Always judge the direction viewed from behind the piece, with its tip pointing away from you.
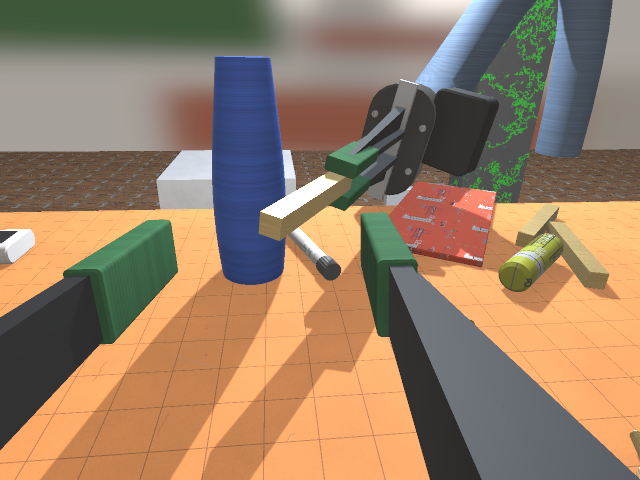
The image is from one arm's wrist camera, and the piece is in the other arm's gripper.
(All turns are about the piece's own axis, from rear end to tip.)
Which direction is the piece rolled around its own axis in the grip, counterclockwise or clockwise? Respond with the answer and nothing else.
clockwise

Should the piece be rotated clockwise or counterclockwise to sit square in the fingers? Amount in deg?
5° counterclockwise
